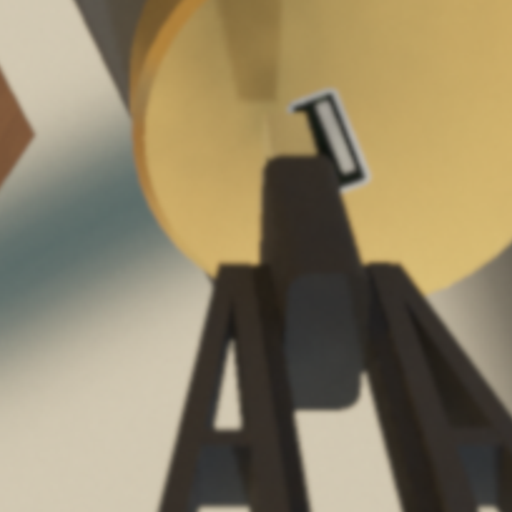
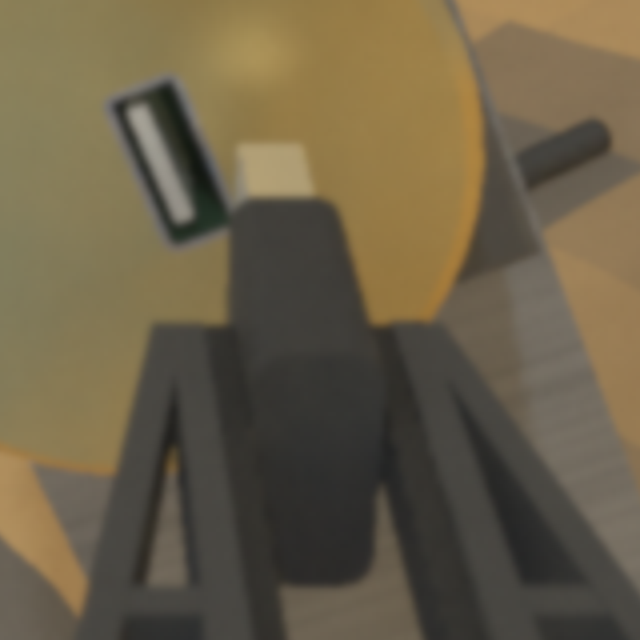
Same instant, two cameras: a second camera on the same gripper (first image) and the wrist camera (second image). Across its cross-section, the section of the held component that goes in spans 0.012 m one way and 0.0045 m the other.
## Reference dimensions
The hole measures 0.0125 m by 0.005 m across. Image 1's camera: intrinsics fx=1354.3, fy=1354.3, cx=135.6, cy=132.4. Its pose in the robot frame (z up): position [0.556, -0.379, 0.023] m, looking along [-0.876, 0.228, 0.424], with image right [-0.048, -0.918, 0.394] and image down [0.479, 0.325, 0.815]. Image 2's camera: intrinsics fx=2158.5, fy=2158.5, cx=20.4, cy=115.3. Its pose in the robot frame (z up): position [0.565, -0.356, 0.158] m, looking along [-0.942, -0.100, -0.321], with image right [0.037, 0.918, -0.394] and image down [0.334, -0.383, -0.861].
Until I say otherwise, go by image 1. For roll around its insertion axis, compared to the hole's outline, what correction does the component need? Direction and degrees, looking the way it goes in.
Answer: Counterclockwise 23°
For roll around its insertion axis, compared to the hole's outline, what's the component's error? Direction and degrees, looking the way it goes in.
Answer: Clockwise 23°
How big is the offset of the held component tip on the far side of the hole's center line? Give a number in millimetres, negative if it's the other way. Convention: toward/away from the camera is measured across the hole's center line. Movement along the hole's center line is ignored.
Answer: -3.3
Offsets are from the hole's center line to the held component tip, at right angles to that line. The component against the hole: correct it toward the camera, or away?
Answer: away
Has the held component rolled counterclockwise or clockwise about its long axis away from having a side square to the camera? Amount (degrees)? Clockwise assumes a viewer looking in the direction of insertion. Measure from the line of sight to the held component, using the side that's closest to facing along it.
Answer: Clockwise, 14°
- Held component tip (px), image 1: (281, 160)
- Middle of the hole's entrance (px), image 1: (329, 143)
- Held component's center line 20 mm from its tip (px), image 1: (304, 257)
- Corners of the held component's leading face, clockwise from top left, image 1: (263, 111), (304, 111), (299, 207), (259, 207)
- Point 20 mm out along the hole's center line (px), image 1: (357, 233)
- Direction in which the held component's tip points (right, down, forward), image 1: [-0.02, -0.46, 0.89]
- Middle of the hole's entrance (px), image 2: (172, 164)
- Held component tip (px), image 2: (267, 222)
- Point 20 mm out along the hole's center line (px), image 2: (184, 282)
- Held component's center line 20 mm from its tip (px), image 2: (292, 354)
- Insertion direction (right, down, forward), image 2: [0.03, -0.36, 0.93]
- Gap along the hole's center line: 6.8 mm
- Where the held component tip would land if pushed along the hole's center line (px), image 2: (259, 184)
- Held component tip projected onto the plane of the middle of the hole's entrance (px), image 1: (274, 132)
